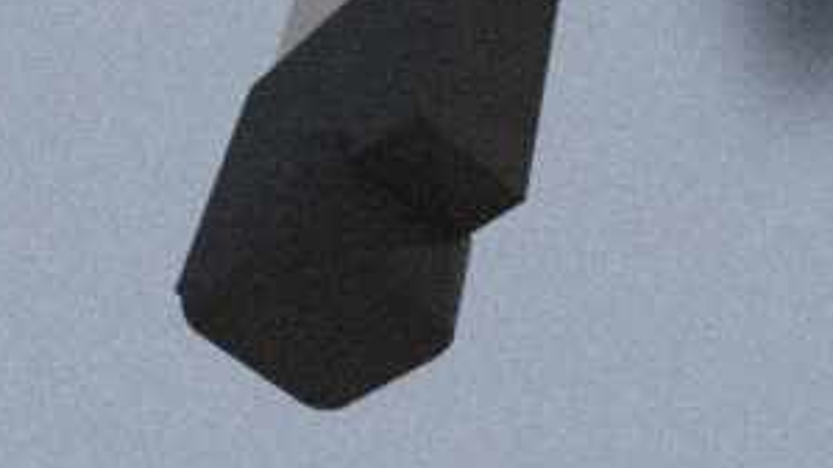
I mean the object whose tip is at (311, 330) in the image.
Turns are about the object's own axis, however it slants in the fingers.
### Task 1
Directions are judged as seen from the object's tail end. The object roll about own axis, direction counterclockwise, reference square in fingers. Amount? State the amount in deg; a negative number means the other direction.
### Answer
17
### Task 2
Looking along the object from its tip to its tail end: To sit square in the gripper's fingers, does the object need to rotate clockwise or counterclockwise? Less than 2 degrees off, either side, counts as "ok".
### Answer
Counterclockwise
